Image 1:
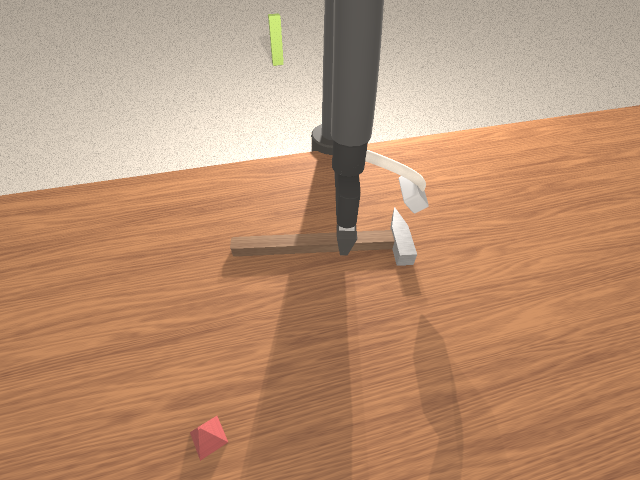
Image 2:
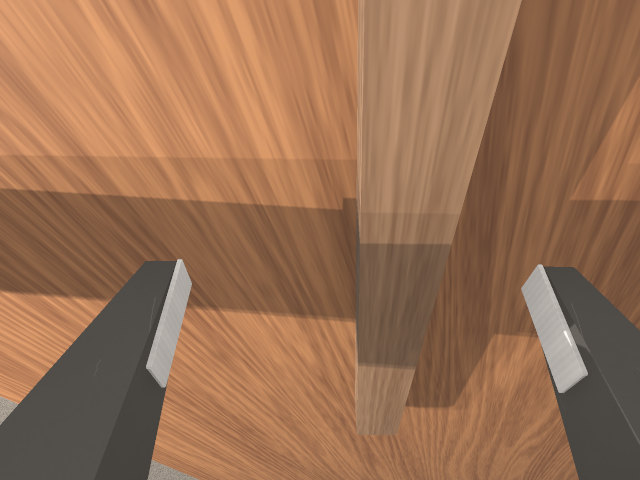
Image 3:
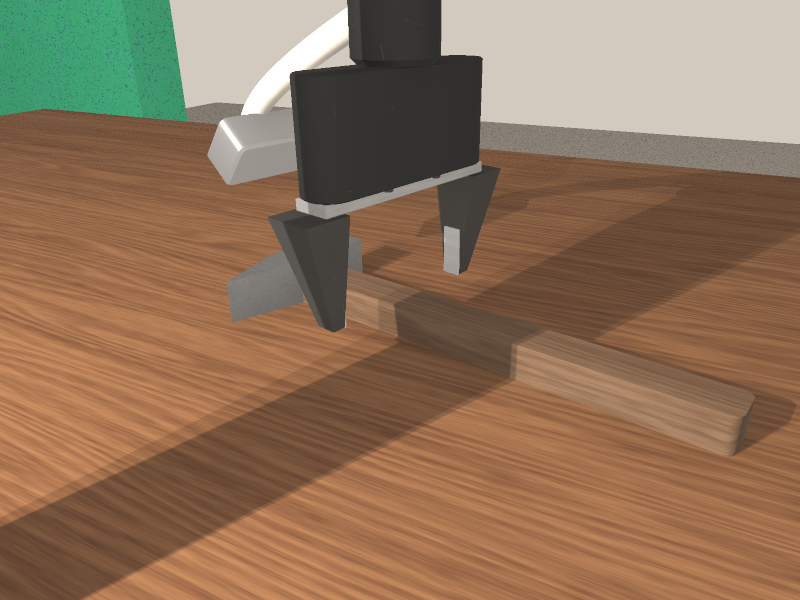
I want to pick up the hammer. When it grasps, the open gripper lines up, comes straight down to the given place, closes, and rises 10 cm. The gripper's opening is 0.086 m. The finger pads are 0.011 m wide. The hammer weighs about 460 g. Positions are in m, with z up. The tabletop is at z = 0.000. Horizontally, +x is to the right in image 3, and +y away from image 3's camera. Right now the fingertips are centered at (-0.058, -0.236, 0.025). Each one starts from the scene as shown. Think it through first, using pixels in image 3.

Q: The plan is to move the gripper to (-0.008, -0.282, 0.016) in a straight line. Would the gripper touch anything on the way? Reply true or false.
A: Path of the gripper's tip: (399, 296) to (506, 352)
Height above the table: 0.025 m to 0.016 m
Nothing is in the way.
Answer: false

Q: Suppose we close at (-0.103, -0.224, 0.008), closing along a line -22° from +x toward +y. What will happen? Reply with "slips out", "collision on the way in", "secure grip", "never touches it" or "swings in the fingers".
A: Open fingertips: (255, 305) and (391, 329)
Their height above the table: 0.008 m
Way in: a finger hits the hammer at (256, 274).
Answer: collision on the way in

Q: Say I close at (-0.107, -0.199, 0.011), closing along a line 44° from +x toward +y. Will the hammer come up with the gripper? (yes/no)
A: Open fingertips: (256, 316) and (372, 273)
Their height above the table: 0.011 m
Way in: clear.
The fingers overlap it by 0.008 m from their tips.
Width at the pads: 0.022 m
Once gripped, the pads press on it head-on.
Weight: about 460 g
Center of mass: (326, 278), 0.011 m horizontally from the middle of where it's gripped
The pads can hold that.
Answer: yes

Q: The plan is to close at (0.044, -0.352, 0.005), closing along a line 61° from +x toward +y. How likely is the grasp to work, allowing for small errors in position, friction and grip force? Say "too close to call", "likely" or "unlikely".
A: Open fingertips: (649, 543) and (685, 409)
Their height above the table: 0.005 m
Way in: a finger hits the hammer at (703, 384).
Answer: unlikely
